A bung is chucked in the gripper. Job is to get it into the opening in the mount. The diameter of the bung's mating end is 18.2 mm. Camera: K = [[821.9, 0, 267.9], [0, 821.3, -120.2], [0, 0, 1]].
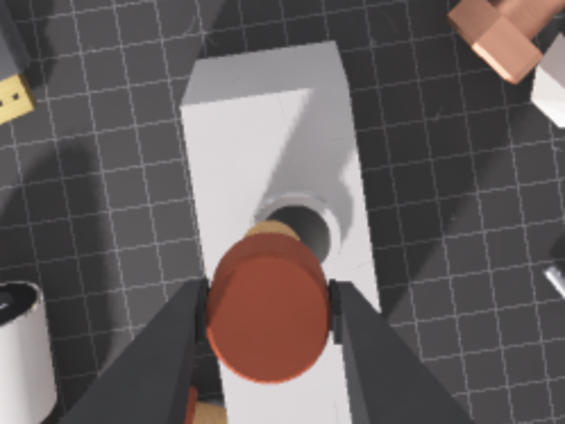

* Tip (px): [270, 253]
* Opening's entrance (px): [294, 240]
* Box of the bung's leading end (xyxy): [239, 220, 301, 286]
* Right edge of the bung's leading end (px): [301, 252]
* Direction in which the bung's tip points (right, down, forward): [0.01, 0.13, 0.99]
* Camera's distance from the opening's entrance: 22.7 cm
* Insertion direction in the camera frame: [0.00, -0.05, 1.00]
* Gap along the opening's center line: 3.5 mm
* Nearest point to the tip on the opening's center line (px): [295, 247]
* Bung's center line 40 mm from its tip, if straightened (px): [270, 354]
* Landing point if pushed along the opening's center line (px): [270, 246]

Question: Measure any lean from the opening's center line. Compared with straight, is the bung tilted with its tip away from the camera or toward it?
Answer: It's tilted with its tip away from the camera.

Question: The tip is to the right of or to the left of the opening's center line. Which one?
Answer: Left

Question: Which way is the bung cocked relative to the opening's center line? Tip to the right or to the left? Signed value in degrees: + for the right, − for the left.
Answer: 0

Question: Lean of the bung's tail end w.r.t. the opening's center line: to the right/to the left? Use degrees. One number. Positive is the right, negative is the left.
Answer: 0

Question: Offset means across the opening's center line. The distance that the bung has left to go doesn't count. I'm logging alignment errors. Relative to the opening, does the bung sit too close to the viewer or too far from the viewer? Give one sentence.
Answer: It sits too far from the viewer.

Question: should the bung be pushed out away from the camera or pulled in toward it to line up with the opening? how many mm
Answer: pulled in toward the camera, 1.4 mm
